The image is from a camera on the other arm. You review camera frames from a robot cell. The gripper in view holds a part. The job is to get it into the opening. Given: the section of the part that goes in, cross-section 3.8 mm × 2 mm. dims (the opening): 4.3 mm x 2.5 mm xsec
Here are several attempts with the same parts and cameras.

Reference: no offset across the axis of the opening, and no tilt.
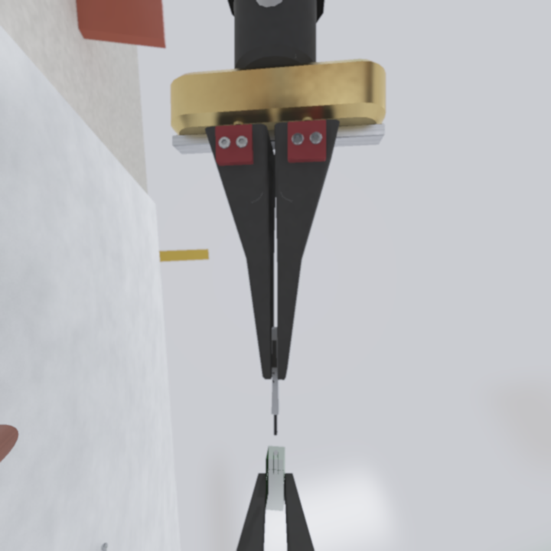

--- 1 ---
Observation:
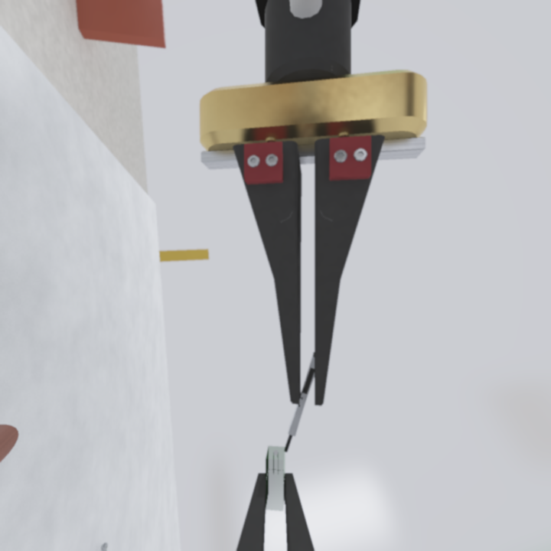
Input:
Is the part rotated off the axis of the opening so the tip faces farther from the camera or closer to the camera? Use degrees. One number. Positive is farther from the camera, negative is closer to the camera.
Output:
11

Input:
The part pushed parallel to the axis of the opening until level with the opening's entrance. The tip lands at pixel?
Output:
(286,452)

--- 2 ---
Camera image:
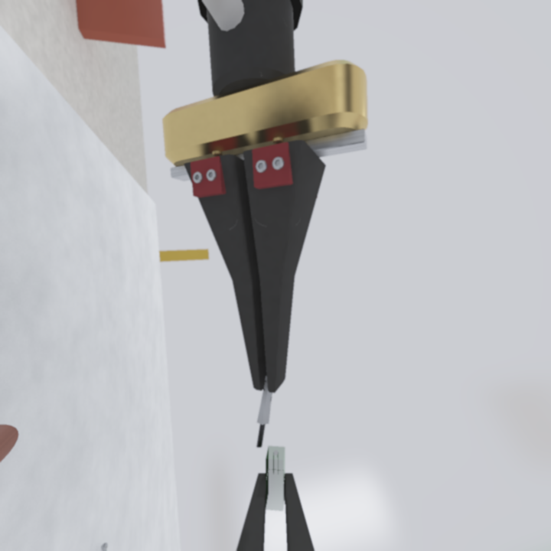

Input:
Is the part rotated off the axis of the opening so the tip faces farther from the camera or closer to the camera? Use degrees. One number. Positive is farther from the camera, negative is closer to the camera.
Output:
-16

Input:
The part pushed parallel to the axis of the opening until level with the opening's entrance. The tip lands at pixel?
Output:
(259,451)
